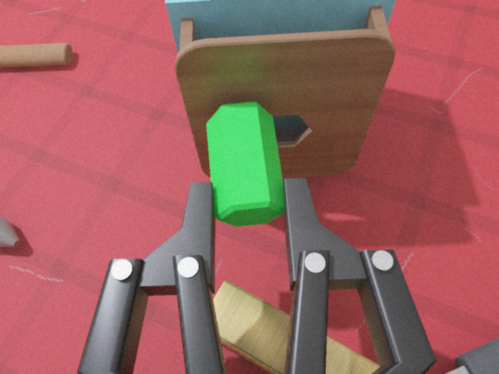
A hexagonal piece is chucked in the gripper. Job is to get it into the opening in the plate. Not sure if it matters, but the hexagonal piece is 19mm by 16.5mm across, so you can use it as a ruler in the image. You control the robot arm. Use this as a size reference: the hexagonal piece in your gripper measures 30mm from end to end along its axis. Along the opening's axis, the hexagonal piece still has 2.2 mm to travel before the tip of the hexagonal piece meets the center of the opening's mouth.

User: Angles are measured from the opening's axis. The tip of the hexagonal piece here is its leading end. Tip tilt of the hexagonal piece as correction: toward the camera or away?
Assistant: As correction, the tip should be tilted 6° away from the camera.
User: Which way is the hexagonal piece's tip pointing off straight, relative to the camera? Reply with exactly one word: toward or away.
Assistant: toward
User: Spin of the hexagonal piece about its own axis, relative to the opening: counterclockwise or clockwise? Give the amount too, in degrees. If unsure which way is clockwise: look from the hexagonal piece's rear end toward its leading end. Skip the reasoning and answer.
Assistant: clockwise, 1 degree
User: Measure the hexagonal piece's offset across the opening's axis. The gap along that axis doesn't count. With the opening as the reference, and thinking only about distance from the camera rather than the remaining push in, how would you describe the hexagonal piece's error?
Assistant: Closer to the camera than the target
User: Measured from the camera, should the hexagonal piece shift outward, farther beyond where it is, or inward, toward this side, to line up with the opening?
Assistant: Outward
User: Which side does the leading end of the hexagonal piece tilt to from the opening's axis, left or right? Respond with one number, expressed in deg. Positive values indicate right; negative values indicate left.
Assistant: -4
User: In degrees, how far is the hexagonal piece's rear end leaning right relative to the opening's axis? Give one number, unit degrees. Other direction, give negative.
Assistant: 4
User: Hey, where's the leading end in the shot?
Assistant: (239, 116)
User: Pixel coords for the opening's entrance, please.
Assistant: (280, 132)
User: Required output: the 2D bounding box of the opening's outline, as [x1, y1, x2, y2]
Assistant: [251, 115, 310, 147]
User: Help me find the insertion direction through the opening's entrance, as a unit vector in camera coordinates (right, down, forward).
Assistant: [-0.03, -0.88, 0.47]
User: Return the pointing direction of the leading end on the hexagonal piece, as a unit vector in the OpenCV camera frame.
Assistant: [-0.10, -0.92, 0.37]
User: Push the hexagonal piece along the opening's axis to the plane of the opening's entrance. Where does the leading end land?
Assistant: (239, 110)
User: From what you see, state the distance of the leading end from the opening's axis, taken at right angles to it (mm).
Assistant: 17.1 mm
